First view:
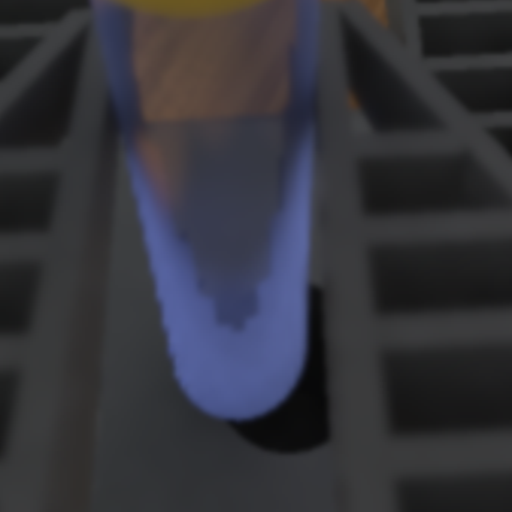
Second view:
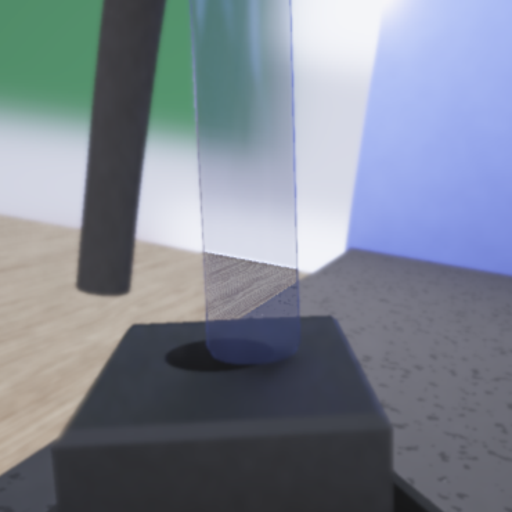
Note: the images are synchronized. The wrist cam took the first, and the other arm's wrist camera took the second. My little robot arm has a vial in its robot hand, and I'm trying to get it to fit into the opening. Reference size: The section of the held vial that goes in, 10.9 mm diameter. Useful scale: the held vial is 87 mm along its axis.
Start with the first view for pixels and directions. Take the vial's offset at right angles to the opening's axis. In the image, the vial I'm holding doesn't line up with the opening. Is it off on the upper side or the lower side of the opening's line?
upper
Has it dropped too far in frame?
No
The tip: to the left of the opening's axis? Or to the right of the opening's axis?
left
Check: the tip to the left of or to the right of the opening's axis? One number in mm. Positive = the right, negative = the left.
-4.2
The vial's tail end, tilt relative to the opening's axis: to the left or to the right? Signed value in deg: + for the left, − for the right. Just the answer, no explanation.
0
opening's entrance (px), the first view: [289, 364]
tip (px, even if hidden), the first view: [238, 347]
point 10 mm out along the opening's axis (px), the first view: [290, 330]
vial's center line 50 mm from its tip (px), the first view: [217, 108]
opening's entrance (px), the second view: [219, 354]
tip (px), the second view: [254, 350]
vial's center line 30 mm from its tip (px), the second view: [244, 85]
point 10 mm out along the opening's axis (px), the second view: [215, 271]
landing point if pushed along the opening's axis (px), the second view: [254, 355]
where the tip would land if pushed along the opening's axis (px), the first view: [239, 349]
